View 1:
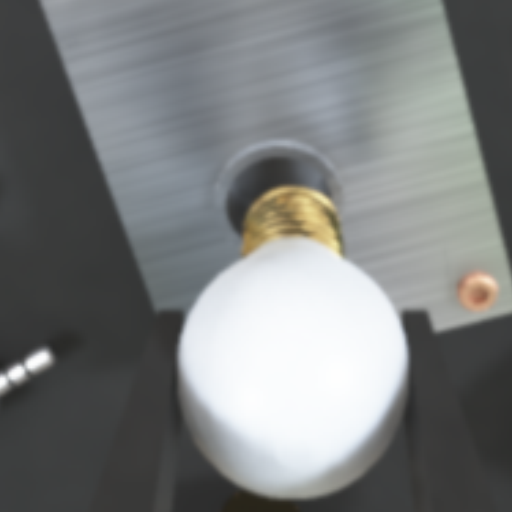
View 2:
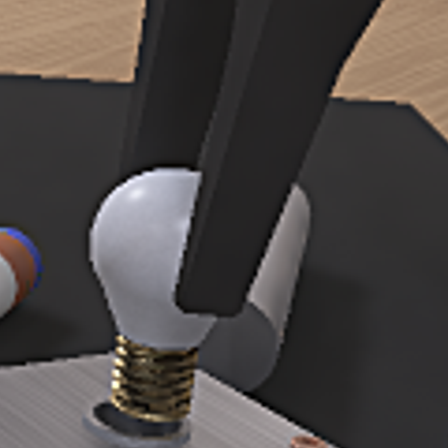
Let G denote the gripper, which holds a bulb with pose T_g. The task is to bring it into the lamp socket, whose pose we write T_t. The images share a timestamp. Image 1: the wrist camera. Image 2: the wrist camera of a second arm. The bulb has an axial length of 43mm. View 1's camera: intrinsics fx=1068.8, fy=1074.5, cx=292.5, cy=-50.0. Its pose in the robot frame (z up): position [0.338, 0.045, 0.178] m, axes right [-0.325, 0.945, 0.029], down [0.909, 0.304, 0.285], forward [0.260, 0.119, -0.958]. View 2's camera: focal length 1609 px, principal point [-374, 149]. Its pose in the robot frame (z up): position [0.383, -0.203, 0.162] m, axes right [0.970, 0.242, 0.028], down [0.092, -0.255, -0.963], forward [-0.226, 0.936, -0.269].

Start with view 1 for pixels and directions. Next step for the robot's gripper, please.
Shift the bulb 1.8 mm left and 3.0 mm towards the camera. Then push it straight in.
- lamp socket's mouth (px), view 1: [278, 205]
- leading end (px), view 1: [292, 228]
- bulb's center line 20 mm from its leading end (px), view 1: [292, 314]
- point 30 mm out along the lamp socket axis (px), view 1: [283, 339]
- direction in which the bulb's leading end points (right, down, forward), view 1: [0.00, -0.28, 0.96]
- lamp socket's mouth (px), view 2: [137, 417]
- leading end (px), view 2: [149, 405]
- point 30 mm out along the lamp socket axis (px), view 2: [157, 256]
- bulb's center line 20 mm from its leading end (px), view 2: [163, 301]
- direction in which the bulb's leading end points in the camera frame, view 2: [-0.02, 0.95, 0.30]
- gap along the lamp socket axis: 1.3 mm
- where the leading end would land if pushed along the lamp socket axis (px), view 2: [148, 412]
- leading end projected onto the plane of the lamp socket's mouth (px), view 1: [292, 223]
